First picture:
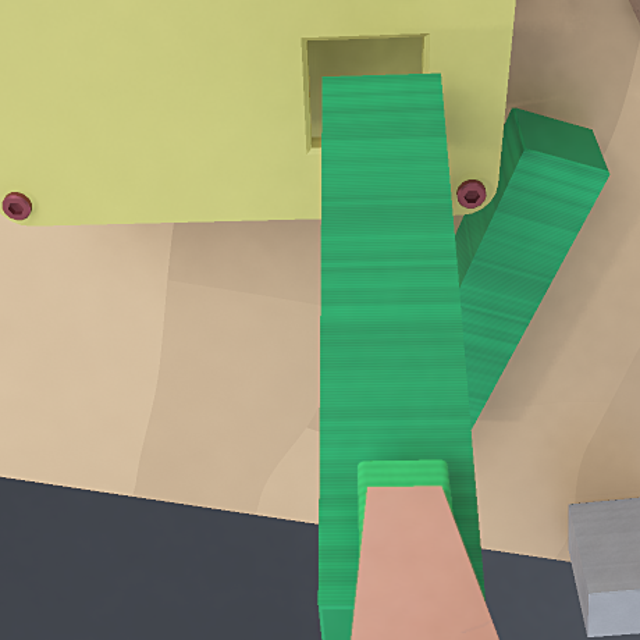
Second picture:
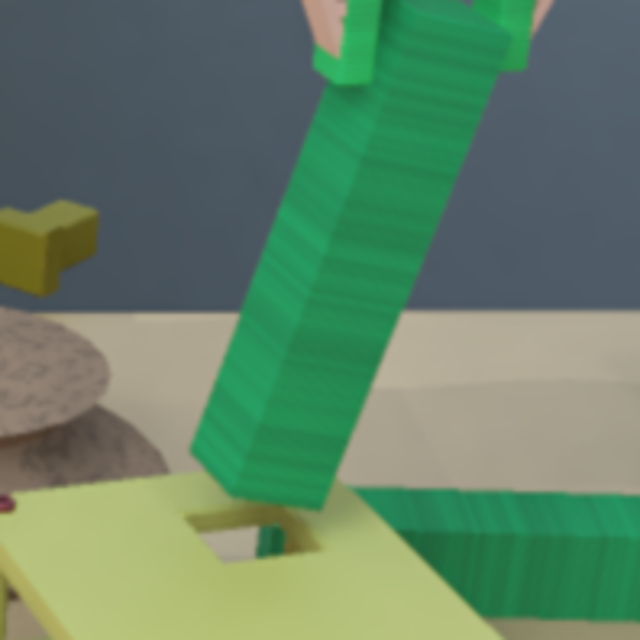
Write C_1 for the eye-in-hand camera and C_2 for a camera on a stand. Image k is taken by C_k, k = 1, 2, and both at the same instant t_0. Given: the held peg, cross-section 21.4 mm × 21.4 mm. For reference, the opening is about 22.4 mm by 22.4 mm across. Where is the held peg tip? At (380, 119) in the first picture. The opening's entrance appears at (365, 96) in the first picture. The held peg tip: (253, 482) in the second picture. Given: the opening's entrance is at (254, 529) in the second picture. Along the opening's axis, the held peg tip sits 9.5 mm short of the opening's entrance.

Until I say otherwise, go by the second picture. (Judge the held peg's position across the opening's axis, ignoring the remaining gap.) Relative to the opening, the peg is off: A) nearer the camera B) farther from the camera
B
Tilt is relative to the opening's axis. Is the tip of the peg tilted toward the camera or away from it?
toward
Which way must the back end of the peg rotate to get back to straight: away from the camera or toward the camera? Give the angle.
Toward the camera, 7°
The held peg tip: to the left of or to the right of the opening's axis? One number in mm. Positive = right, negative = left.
-1.1
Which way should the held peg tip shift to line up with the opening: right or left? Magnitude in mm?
right, 1.1 mm
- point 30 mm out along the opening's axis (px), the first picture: (369, 172)
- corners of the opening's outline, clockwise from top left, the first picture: (306, 42), (424, 38), (420, 147), (311, 150)
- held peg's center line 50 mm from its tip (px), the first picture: (388, 331)
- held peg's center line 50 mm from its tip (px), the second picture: (341, 257)
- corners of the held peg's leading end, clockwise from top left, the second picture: (190, 454), (275, 467), (318, 511), (230, 498)
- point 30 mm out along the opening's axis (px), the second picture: (268, 396)
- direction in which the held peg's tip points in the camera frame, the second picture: [-0.27, 0.87, 0.42]
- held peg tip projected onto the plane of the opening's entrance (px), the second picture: (249, 523)
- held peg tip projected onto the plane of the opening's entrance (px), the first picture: (379, 96)
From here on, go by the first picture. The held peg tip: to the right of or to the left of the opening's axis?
right
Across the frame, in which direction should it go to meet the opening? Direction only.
left
